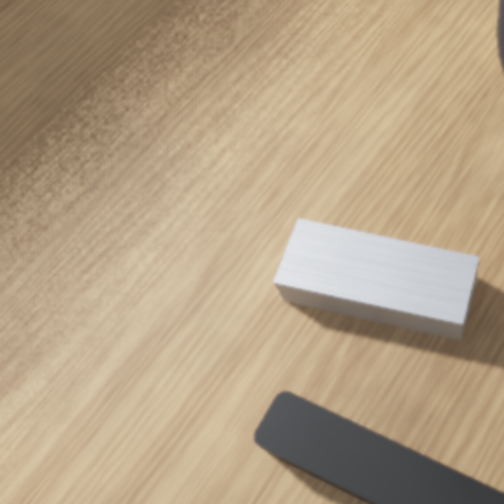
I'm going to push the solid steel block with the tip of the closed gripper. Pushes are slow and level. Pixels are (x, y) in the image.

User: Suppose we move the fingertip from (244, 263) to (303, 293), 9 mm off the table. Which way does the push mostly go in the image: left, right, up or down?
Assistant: right

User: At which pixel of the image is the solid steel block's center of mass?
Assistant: (379, 279)

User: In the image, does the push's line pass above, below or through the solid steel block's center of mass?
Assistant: Below it

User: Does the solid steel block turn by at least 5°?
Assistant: Yes.
